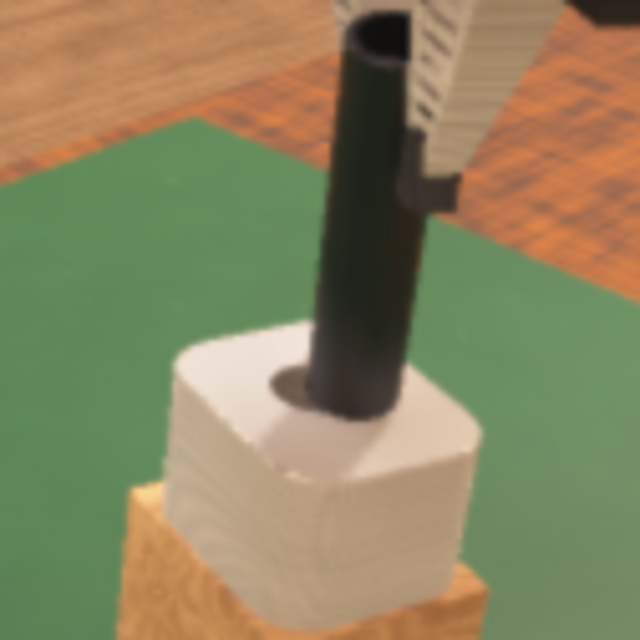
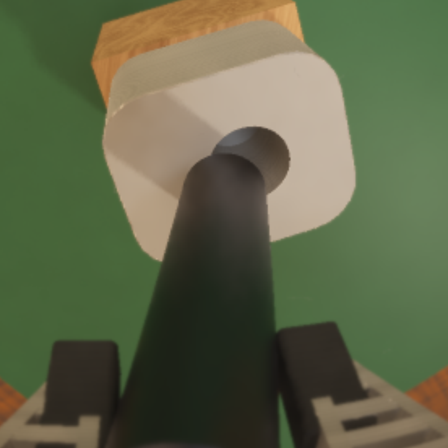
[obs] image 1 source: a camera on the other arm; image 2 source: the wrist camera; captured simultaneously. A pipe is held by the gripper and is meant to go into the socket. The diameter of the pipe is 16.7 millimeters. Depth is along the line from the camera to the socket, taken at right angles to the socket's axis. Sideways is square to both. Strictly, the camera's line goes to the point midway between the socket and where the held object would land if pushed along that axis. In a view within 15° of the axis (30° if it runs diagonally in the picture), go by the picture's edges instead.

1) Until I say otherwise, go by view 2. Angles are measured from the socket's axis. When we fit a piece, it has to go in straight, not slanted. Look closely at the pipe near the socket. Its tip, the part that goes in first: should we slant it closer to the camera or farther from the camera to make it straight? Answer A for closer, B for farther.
A

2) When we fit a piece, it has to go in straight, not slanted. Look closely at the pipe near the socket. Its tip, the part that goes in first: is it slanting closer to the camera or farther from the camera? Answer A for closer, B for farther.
B

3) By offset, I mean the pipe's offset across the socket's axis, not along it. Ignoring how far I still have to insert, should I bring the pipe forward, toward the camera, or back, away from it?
I should bring it forward.

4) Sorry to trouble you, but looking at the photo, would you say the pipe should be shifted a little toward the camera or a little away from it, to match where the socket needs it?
toward

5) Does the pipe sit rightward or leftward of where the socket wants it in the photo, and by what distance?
Leftward, 7 mm

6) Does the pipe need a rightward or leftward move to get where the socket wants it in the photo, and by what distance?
Rightward, 7 mm

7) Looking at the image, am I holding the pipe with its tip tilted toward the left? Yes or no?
No
